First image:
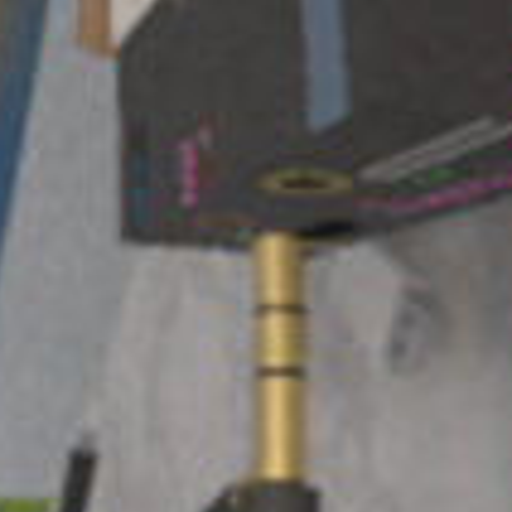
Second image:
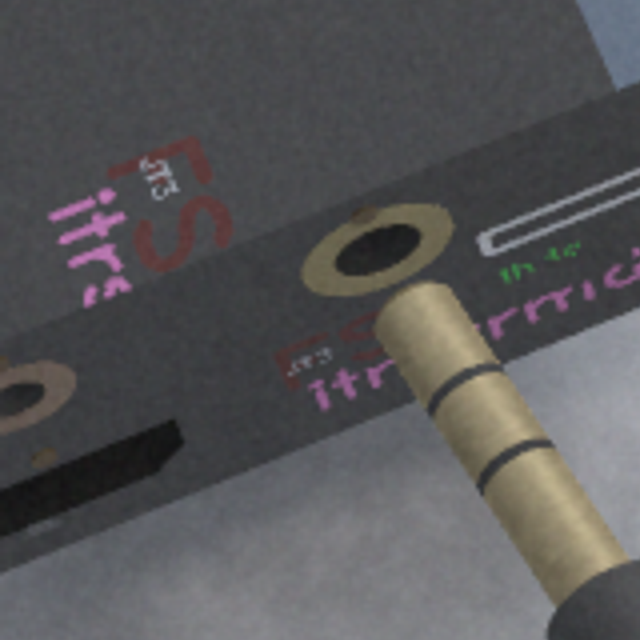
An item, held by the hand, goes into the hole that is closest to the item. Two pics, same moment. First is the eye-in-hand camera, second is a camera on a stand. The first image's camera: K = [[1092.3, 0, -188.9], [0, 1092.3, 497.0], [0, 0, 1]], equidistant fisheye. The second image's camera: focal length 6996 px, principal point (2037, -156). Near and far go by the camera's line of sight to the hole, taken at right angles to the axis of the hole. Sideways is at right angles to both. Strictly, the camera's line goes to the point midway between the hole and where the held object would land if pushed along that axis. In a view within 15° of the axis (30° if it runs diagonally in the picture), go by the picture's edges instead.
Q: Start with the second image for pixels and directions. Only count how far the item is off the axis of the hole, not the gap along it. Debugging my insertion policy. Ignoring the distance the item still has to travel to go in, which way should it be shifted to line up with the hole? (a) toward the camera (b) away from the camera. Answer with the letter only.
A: b

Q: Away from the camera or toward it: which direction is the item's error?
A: Toward the camera.

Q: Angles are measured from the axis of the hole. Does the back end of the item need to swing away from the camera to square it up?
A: Yes

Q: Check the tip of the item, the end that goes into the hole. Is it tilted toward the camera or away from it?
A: Away from it

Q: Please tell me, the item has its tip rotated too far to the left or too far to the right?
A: Too far to the left.

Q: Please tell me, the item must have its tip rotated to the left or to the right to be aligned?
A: To the right.
